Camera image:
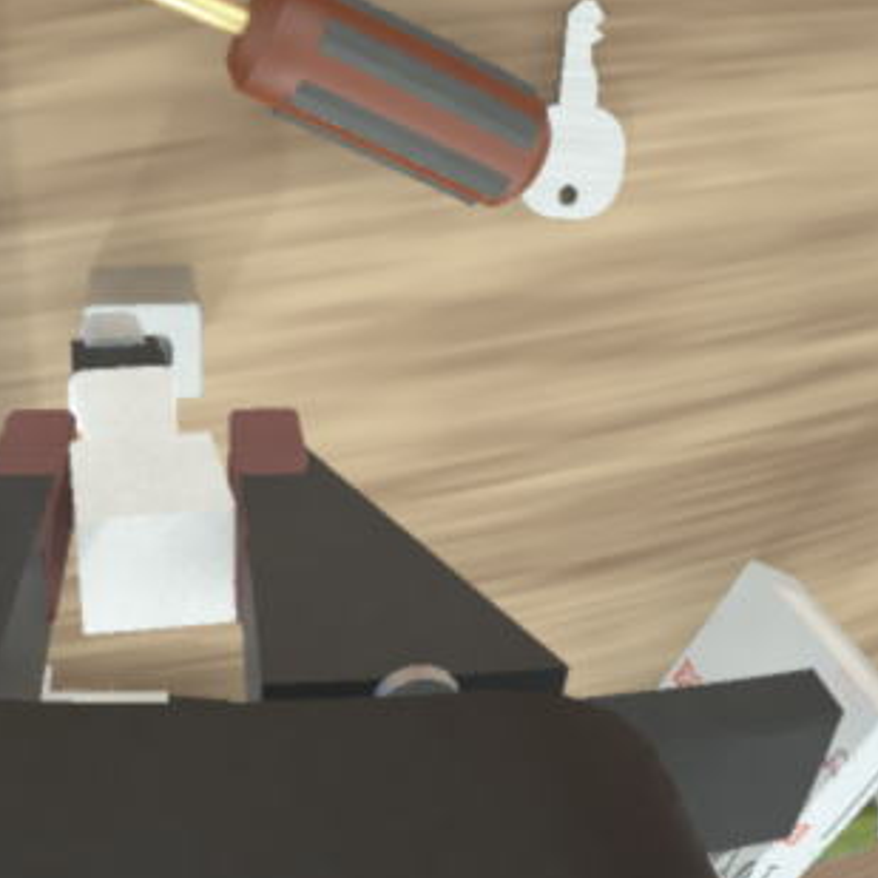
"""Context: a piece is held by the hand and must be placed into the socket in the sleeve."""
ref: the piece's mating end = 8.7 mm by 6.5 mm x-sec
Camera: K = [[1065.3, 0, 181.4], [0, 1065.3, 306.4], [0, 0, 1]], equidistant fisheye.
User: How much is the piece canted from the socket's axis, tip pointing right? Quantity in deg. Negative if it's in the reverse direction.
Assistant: -5

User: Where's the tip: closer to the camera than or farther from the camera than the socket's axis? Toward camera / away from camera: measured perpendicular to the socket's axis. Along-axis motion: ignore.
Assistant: closer

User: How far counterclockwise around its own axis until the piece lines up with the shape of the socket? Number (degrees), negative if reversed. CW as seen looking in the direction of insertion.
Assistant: 0

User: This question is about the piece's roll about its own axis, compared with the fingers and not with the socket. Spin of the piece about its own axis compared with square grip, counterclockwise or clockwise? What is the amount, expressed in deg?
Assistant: 0°

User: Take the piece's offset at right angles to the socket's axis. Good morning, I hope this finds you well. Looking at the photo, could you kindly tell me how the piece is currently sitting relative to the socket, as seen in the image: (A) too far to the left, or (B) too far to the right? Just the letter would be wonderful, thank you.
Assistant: A

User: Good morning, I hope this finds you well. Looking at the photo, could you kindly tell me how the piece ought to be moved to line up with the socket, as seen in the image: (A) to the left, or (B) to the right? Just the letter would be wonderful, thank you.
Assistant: B

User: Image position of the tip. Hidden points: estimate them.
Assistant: (110, 332)

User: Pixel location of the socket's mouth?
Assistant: (143, 354)

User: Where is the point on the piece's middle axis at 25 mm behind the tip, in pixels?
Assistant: (125, 406)

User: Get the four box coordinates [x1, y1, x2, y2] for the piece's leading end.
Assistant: [81, 311, 139, 353]

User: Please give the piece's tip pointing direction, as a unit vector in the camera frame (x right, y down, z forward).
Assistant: [-0.13, -0.33, 0.93]

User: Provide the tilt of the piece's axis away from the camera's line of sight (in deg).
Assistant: 21

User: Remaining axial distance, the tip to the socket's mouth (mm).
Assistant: 15.1 mm

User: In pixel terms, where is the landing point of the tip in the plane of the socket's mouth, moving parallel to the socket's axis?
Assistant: (112, 297)

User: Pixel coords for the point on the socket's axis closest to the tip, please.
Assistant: (144, 393)
